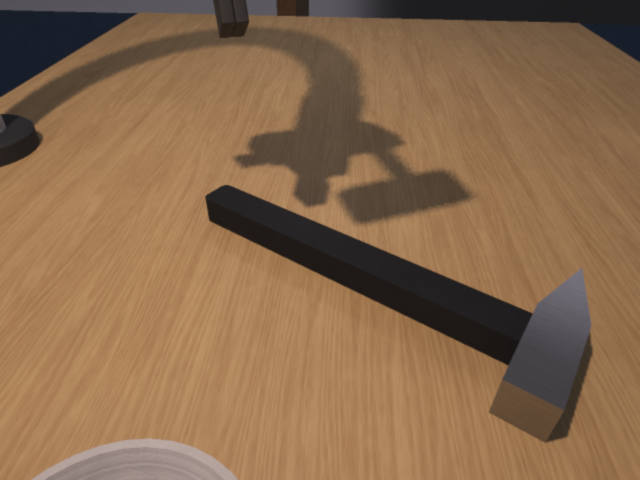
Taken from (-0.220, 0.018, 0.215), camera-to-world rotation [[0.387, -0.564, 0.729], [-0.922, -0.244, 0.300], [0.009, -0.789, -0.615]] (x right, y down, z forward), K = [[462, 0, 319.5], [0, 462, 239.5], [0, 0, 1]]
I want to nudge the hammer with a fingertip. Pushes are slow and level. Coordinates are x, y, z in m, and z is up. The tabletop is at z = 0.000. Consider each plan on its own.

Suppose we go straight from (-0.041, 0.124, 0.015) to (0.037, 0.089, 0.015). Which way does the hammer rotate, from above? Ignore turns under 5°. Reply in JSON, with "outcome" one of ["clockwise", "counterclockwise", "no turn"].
{"outcome": "clockwise"}

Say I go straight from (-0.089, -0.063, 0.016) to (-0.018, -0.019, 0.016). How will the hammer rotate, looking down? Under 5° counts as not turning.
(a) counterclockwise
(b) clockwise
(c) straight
b

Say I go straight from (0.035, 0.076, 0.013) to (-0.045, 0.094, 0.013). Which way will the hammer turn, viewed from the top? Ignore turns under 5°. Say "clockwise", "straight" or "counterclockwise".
counterclockwise

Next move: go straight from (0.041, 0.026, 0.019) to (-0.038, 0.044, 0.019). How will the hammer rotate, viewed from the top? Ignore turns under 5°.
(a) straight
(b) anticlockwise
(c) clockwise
b
